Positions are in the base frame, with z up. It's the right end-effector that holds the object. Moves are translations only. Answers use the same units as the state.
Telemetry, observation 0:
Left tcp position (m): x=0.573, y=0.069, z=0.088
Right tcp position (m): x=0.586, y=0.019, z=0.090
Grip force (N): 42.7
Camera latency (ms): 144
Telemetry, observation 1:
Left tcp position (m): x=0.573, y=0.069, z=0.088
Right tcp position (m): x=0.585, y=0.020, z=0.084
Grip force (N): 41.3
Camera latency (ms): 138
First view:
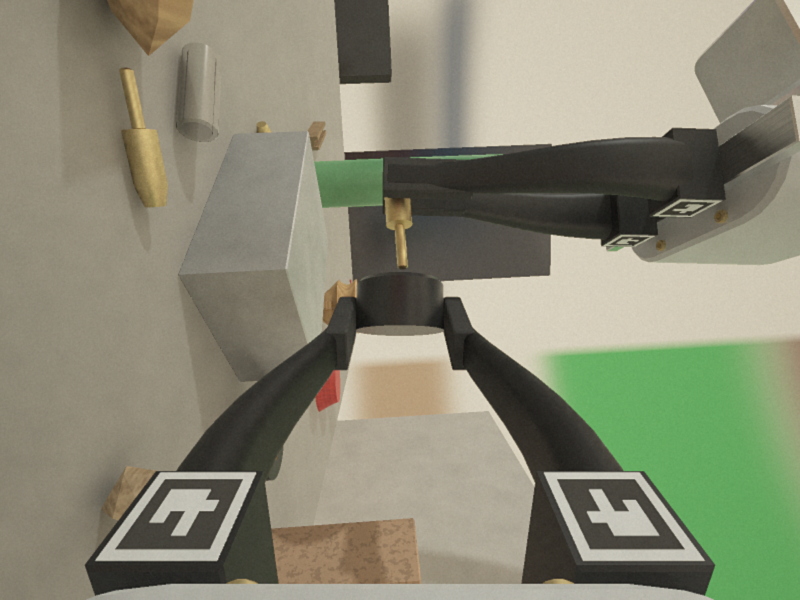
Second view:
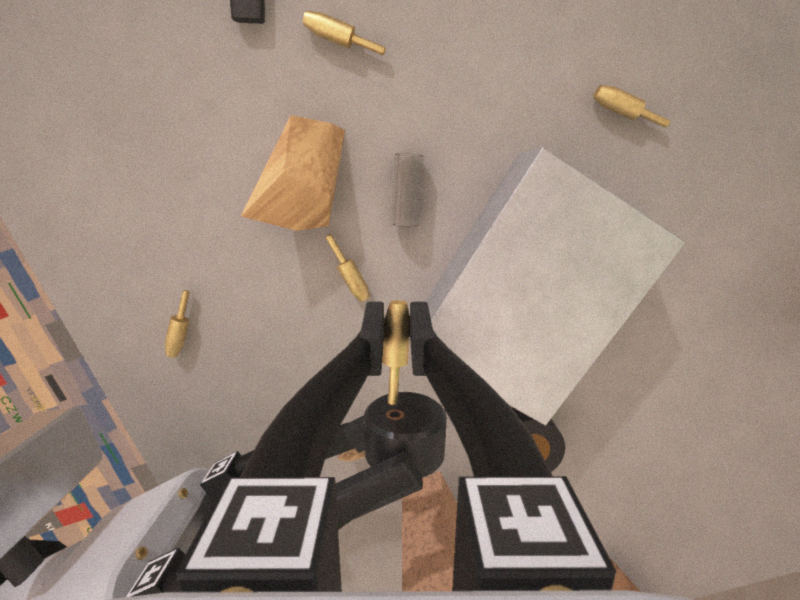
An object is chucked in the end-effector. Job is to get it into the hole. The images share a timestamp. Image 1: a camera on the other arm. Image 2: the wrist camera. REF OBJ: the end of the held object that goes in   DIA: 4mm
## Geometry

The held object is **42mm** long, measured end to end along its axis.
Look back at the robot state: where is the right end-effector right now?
x=0.585, y=0.020, z=0.084
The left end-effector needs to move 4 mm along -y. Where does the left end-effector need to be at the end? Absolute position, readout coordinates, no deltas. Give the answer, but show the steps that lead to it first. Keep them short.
Now at x=0.573, y=0.069, z=0.088
Move by x=0.000, y=-0.004, z=0.000
x: 0.573 + 0.000 = 0.573
y: 0.069 - 0.004 = 0.065
z: 0.088 + 0.000 = 0.088
=> x=0.573, y=0.065, z=0.088
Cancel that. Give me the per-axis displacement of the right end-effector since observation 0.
x=-0.001, y=0.001, z=-0.006
